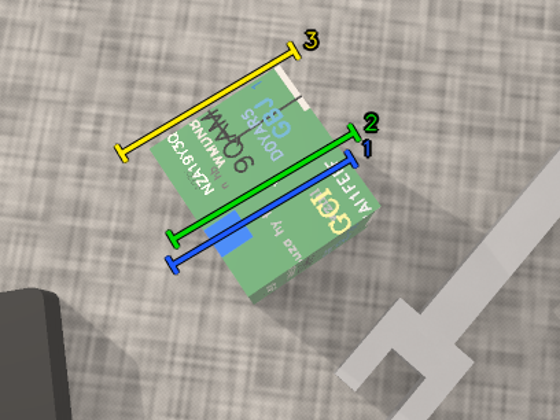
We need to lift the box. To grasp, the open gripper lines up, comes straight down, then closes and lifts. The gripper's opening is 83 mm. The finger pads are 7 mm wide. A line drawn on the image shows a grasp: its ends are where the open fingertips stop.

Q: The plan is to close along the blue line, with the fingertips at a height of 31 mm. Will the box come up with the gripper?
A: Yes.
